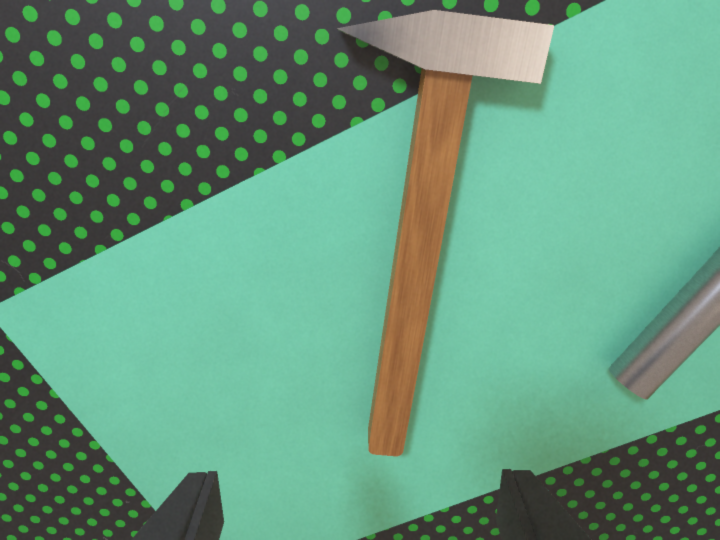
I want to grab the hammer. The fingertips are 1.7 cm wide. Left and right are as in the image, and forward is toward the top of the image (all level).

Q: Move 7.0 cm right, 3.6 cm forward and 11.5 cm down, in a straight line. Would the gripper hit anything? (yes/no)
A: no

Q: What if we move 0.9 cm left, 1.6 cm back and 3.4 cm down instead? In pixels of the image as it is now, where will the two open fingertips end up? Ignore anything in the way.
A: (223, 451) and (439, 449)

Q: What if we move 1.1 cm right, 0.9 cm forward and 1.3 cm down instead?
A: (270, 430) and (530, 428)

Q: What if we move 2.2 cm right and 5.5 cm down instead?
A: (321, 372) and (522, 371)

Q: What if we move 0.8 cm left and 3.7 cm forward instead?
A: (169, 369) and (480, 367)

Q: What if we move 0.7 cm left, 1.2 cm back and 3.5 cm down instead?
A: (228, 440) and (445, 438)

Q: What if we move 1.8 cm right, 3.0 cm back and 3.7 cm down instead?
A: (309, 476) and (515, 475)
